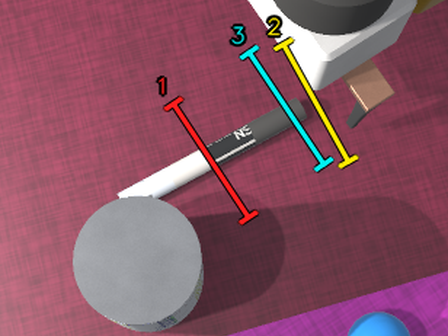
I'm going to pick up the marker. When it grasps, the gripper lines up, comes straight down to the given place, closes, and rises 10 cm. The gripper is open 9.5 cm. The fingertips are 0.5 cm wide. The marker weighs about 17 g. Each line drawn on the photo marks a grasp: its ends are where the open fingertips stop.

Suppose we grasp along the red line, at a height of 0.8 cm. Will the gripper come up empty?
No
